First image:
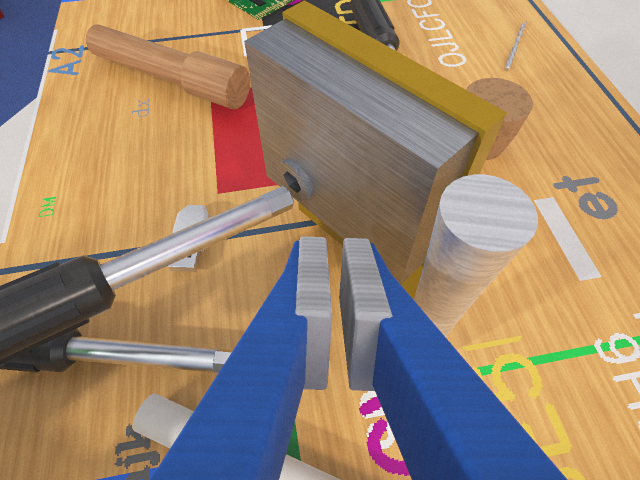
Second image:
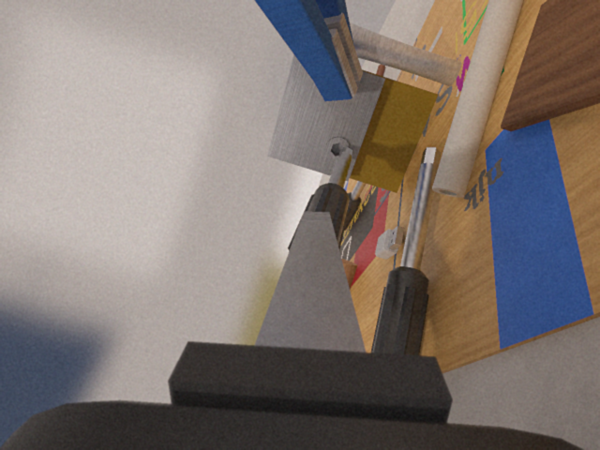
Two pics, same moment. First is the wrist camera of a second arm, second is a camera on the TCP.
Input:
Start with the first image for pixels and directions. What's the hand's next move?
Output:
Swing the held driver's back end 12 degrees down in the image, pivoting on its tip. Twist it 15 degrees clockwise, as seen from its back end. Shift the held driver 4 mm up in the image and 5 mm closer to the camera. Then slide it straight in.
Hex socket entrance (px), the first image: [292, 182]
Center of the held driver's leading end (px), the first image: [288, 196]
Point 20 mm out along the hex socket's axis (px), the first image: [249, 213]
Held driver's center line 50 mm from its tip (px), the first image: [159, 254]
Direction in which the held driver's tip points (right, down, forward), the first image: [0.83, -0.42, 0.37]
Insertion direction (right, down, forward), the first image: [0.71, -0.59, 0.37]
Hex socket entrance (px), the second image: [337, 149]
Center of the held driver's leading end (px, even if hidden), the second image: [346, 152]
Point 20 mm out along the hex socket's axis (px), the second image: [337, 155]
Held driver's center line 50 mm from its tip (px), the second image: [336, 183]
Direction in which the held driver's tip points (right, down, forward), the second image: [0.22, -0.51, 0.83]
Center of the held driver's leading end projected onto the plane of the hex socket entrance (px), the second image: [346, 152]
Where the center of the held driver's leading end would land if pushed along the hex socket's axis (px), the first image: [293, 193]
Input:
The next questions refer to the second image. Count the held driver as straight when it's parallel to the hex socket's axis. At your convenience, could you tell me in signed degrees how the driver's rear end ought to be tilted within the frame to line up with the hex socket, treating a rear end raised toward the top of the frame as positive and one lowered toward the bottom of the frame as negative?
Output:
+9°
